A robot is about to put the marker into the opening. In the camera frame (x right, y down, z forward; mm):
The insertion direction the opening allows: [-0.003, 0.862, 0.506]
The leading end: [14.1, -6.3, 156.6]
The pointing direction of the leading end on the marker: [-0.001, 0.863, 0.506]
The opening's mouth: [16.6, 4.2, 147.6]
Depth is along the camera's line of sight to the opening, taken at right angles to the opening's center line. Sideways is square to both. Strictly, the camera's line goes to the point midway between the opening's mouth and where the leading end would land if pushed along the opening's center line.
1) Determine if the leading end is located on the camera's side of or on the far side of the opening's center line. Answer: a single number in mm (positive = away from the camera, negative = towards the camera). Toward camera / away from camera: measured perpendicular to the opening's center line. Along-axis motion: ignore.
12.6
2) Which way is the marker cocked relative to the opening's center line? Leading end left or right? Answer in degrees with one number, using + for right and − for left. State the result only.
0
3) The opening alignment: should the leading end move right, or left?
right
